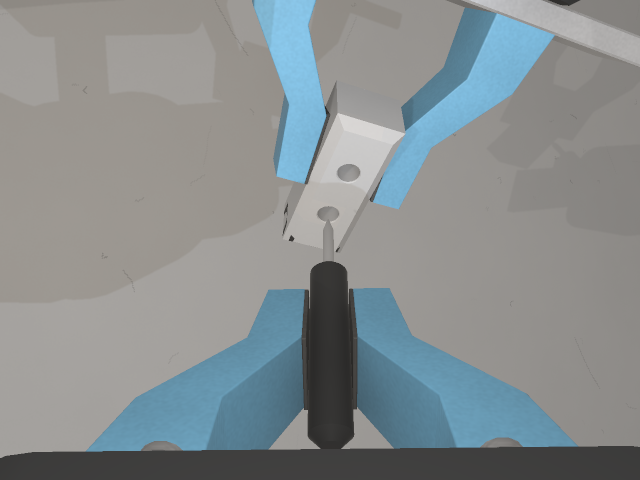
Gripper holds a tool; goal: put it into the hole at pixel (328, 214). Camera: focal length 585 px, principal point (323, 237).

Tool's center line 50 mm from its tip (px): (330, 422)
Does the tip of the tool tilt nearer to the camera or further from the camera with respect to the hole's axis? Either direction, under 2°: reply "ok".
ok
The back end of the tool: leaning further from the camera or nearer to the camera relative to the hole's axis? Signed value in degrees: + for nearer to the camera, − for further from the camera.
0
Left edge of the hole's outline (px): (317, 215)
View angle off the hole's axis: 43°
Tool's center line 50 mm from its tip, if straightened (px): (330, 422)
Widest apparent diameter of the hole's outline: 21 px
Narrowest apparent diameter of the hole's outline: 15 px
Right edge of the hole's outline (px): (338, 214)
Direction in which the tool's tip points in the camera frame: [0.00, -0.71, 0.71]
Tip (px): (328, 219)
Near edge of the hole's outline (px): (328, 207)
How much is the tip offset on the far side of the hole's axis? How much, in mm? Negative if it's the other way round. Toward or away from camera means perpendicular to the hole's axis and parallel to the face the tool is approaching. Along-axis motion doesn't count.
-7.2
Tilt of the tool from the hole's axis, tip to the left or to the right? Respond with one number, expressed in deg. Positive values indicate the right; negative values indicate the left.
0
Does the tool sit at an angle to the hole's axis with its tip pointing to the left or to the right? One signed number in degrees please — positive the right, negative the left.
0
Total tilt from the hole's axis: 0°
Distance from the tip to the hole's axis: 7.2 mm
